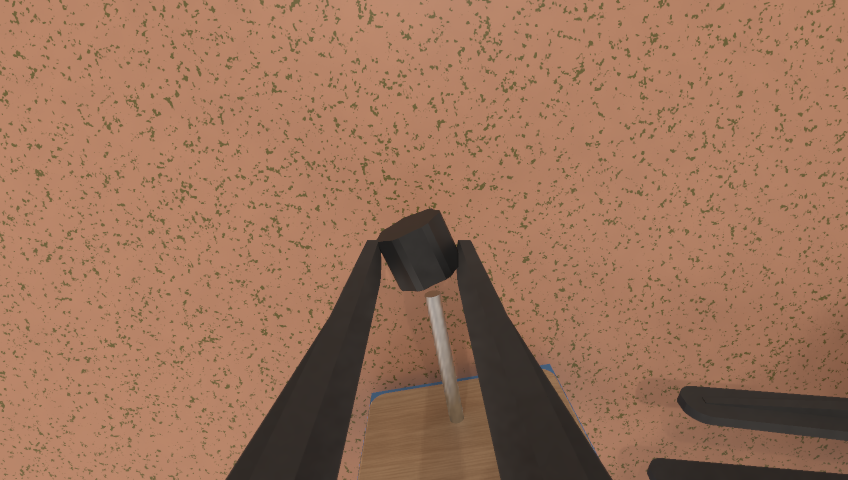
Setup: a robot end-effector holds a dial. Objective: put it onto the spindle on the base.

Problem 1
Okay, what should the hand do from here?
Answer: Tilt the dial's tail end 14 degrees right, pivoting on its leading end. Move the dial 0.9 mm left and 2.1 mm away from the camera. Then push it straight on.
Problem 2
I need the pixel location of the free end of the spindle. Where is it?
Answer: x=432, y=293
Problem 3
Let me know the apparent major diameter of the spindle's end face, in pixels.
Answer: 16 px
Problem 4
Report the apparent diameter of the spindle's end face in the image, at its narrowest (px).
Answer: 7 px
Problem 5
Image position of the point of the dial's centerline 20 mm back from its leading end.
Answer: x=407, y=225
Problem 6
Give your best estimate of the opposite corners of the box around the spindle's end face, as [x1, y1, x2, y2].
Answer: [424, 290, 440, 297]
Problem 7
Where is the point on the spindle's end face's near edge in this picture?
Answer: x=432, y=297
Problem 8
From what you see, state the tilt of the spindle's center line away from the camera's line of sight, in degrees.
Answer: 66 degrees
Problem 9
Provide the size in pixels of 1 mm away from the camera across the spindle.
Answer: 1.1
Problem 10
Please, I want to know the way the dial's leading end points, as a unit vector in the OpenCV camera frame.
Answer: [0.42, 0.87, 0.27]
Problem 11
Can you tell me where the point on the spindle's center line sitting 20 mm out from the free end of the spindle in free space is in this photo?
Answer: x=422, y=243
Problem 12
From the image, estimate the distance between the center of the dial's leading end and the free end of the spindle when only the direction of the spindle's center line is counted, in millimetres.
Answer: 8.9 mm
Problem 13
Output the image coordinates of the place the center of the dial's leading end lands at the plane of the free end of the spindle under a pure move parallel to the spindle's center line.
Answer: x=435, y=295
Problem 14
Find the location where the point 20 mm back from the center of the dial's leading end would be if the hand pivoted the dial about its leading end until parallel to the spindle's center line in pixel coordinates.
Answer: x=420, y=221
